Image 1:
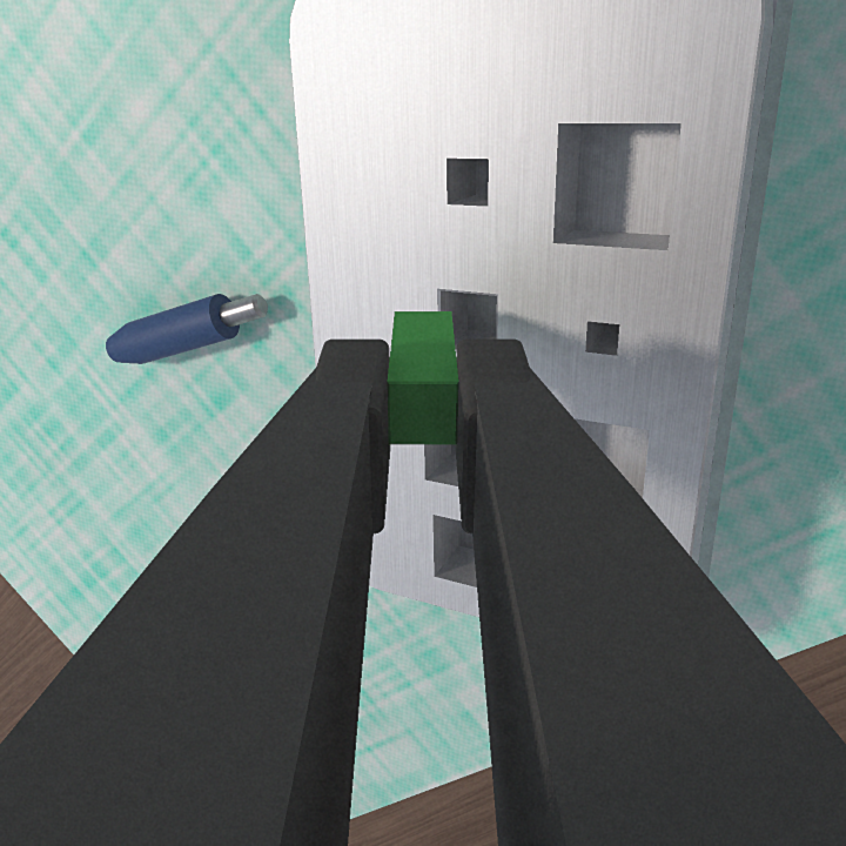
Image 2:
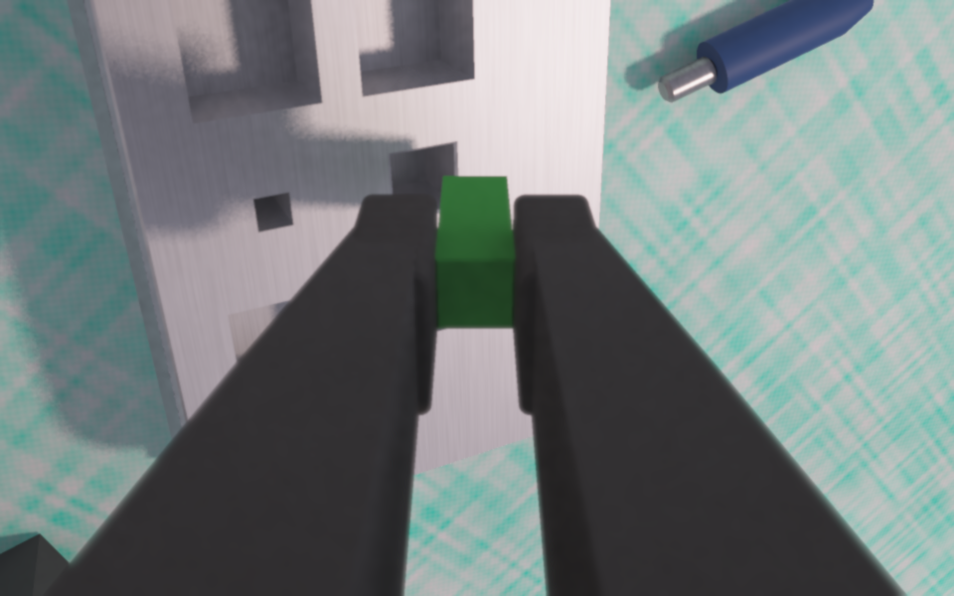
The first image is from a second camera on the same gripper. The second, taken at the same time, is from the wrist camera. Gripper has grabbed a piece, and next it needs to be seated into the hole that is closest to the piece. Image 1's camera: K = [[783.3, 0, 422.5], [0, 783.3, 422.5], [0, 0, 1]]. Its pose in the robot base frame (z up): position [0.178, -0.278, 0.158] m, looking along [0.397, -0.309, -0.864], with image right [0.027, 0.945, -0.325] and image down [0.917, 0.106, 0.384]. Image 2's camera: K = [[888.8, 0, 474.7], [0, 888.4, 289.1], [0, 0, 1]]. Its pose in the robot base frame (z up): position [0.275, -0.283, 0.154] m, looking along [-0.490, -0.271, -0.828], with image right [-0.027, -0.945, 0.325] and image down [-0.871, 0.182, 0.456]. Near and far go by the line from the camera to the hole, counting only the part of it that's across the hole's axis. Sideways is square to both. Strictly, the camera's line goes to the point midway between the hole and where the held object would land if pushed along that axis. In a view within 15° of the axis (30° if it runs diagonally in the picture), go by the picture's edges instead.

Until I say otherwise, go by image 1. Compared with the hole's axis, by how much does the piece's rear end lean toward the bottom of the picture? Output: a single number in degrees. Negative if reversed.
2
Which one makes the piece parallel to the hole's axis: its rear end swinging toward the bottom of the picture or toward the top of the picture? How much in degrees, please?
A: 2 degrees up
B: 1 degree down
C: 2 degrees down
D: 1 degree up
A
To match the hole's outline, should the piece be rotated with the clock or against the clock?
against
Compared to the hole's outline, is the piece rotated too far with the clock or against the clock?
with
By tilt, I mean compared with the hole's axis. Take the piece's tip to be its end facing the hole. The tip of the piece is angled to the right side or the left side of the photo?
It is angled to the left side.
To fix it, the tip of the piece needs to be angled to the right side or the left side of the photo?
It needs to be angled to the right side.
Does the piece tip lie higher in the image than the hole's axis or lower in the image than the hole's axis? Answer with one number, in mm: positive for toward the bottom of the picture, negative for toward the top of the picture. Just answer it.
-0.2
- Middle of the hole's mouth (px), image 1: [467, 323]
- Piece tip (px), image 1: [423, 337]
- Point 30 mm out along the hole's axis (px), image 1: [392, 374]
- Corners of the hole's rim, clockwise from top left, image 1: [439, 291], [495, 296], [495, 355], [440, 348]
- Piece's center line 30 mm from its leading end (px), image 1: [423, 411]
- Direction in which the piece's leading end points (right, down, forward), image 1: [0.00, -0.44, 0.90]
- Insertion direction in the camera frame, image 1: [0.43, -0.37, 0.82]
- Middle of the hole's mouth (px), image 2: [425, 182]
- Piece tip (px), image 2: [475, 205]
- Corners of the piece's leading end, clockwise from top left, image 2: [443, 175], [507, 175], [506, 234], [444, 234]
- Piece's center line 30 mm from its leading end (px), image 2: [475, 291]
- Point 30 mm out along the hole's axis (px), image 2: [509, 255]
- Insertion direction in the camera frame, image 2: [-0.43, -0.43, 0.79]
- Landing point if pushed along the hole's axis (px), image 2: [444, 179]
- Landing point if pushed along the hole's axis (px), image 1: [450, 319]
